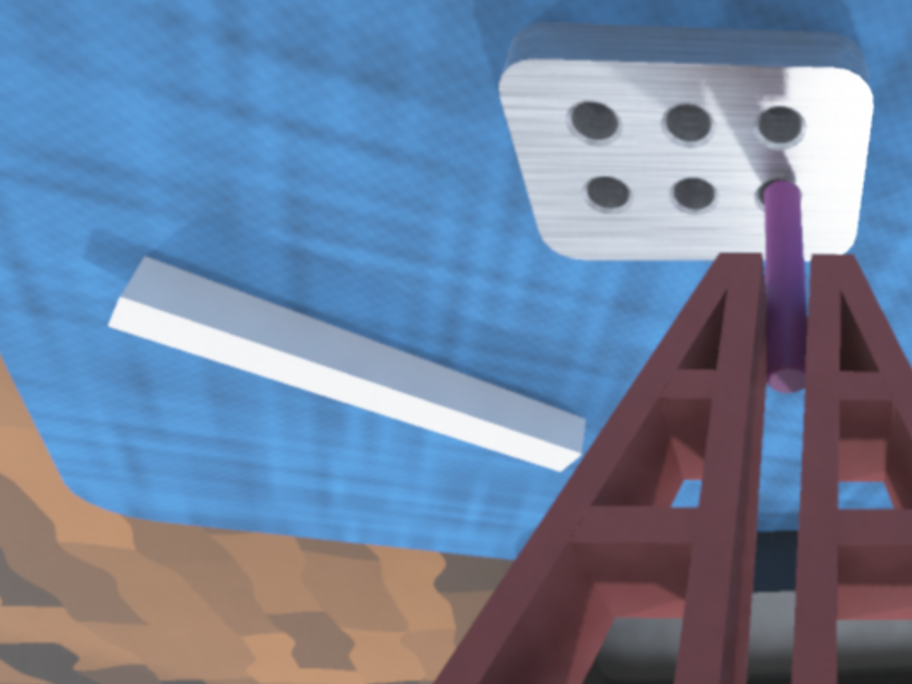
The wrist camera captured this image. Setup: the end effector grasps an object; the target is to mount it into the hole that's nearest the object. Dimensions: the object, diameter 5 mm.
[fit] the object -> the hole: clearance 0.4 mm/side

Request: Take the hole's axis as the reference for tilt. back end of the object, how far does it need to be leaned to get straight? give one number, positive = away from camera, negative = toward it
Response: +2°

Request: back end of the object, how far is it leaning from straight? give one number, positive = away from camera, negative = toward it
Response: -2°

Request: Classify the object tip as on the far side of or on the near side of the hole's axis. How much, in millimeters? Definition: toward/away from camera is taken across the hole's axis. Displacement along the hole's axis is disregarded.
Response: 2 mm to the near side

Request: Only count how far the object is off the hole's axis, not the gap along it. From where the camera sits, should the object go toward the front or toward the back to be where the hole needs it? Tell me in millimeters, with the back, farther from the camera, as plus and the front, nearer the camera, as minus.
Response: +2 mm

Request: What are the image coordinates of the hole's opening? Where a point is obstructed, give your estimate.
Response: (778, 197)

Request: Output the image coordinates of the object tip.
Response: (782, 194)

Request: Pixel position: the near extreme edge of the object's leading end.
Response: (781, 179)

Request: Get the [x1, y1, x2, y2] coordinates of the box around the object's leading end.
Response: [764, 179, 800, 208]

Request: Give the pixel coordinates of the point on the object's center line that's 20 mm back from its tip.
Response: (786, 300)

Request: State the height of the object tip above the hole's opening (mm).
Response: 1

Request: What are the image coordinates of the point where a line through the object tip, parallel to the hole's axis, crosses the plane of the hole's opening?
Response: (782, 187)

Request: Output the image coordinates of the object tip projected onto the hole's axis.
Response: (779, 204)
